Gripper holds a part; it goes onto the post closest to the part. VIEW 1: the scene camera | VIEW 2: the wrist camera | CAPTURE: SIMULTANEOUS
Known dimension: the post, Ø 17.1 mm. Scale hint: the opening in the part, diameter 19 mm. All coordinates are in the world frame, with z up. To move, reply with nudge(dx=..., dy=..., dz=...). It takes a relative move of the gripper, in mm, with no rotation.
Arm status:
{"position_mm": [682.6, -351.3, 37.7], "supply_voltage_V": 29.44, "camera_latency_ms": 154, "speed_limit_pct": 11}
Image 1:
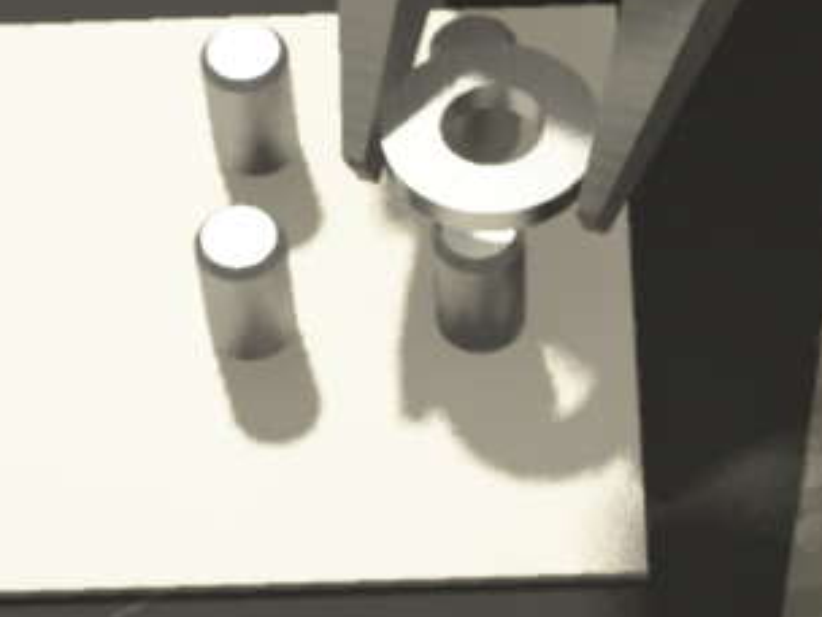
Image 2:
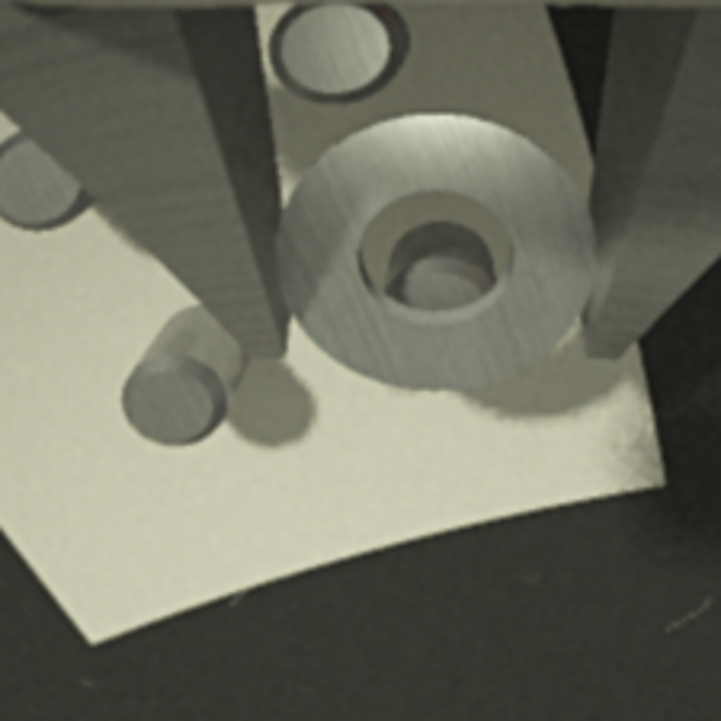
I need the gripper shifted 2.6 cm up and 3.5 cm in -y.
nudge(dx=0.0, dy=-35.0, dz=26.0)
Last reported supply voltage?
29.44 V
